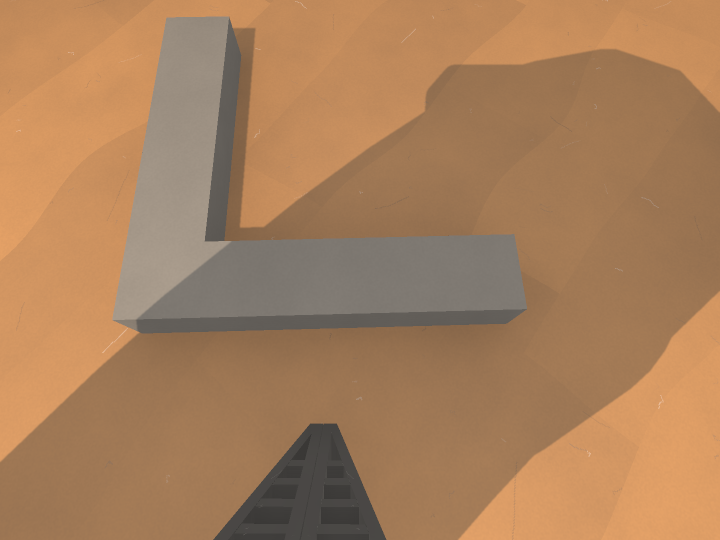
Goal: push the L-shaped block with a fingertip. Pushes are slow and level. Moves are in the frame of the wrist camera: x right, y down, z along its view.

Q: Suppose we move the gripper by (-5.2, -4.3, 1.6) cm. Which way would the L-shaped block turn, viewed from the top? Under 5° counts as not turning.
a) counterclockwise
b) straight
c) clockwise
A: c
